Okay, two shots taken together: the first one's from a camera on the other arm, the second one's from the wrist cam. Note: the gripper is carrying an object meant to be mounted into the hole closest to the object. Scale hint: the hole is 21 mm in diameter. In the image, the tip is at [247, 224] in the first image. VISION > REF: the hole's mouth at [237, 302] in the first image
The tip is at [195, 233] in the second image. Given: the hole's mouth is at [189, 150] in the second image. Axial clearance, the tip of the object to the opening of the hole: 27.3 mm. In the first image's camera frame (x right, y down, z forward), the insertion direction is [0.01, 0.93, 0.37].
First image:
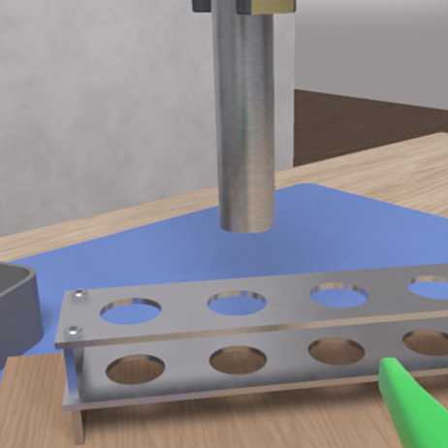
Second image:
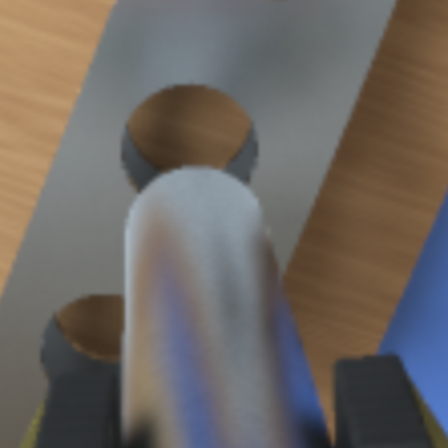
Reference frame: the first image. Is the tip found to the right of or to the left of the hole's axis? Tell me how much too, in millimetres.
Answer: Right, 3.9 mm

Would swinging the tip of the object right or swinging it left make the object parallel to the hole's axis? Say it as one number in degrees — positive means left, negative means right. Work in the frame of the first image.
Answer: 1

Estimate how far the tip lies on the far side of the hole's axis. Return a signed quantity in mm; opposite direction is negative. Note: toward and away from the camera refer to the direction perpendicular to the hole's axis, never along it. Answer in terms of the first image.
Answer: 3.2

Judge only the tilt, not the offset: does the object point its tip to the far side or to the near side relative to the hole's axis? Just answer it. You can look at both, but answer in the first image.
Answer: Near side
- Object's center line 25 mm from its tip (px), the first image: [245, 150]
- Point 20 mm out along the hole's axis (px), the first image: [236, 248]
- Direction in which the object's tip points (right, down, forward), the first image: [0.02, 0.94, 0.34]
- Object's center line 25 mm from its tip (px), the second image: [204, 296]
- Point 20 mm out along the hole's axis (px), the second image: [189, 184]
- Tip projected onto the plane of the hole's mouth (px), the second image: [195, 181]
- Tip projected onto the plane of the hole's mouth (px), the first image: [248, 298]

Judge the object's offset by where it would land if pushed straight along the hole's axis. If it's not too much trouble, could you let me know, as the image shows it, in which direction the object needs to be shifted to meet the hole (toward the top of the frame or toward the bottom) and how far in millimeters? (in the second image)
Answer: Toward the top of the frame, 5.0 mm

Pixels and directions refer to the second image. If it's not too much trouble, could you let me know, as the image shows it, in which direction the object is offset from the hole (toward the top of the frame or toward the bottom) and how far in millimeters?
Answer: Toward the bottom of the frame, 5.0 mm
